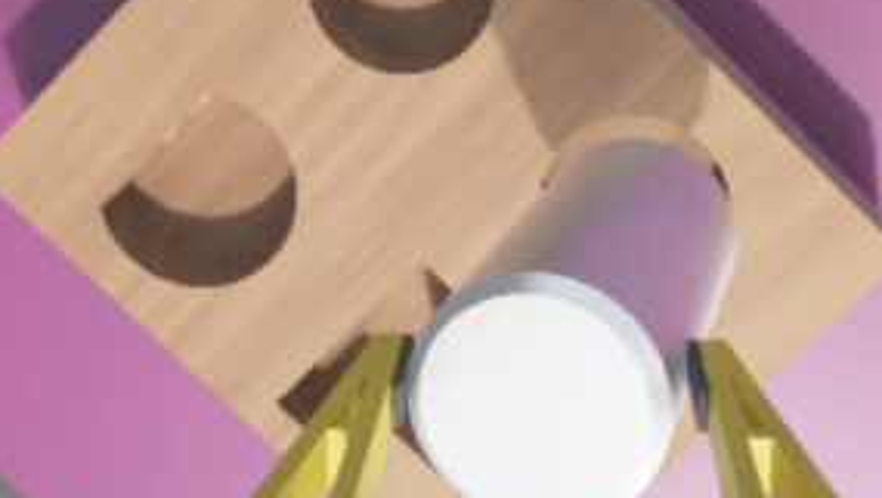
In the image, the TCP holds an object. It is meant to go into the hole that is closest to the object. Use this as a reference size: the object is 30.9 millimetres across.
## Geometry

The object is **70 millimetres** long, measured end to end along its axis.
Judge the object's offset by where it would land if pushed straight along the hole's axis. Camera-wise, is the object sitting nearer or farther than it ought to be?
nearer

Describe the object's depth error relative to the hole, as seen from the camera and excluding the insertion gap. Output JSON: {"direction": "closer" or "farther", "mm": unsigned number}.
{"direction": "closer", "mm": 3.7}

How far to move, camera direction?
3.7 mm away from the camera.

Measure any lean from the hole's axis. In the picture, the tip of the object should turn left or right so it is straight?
left

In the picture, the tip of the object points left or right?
right

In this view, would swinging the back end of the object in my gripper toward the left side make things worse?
Yes

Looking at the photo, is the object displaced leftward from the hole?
No

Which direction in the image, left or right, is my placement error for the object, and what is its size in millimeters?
Right, 0.9 mm
